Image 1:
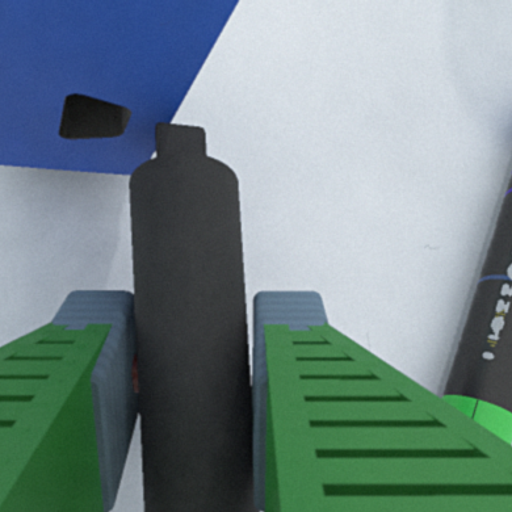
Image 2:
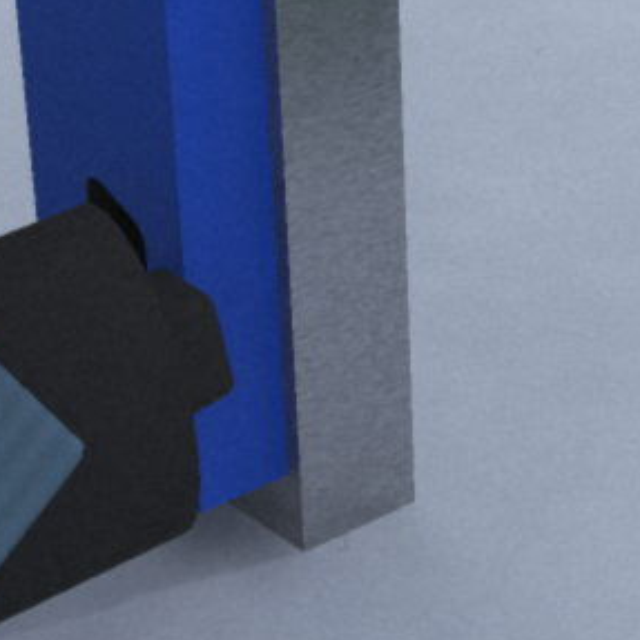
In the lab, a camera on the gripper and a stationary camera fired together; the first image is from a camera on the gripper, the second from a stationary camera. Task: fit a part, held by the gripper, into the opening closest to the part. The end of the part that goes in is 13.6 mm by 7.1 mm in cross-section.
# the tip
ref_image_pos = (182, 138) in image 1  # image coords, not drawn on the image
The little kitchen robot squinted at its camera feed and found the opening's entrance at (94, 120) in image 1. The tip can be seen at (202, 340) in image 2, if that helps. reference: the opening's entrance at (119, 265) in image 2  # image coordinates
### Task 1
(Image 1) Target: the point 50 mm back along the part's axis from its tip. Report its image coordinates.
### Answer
(201, 481)

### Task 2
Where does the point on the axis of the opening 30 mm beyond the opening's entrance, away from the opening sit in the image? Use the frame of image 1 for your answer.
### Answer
(96, 335)

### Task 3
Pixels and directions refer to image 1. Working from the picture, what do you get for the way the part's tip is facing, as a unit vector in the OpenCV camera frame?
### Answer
[-0.06, -0.99, 0.11]

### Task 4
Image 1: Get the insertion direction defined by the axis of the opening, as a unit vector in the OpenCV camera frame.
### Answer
[-0.03, -0.99, 0.13]

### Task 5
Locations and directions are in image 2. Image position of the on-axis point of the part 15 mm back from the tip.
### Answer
(62, 401)

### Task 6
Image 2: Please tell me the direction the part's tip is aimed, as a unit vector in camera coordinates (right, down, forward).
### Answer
[0.75, -0.32, 0.57]

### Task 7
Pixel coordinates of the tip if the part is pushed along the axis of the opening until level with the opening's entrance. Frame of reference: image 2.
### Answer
(205, 339)

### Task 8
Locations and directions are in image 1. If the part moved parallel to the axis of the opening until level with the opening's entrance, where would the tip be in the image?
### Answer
(181, 136)

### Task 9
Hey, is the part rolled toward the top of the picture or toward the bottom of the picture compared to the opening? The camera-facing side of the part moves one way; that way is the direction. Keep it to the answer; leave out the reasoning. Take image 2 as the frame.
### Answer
Up

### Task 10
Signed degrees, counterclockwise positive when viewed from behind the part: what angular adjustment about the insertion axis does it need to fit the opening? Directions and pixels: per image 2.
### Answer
-17

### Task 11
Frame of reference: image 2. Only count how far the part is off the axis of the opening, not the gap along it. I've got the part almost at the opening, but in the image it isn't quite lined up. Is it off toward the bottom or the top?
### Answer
bottom

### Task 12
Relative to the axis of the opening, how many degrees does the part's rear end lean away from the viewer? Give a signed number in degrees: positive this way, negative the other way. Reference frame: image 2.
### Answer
-1

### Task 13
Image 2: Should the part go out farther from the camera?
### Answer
Yes
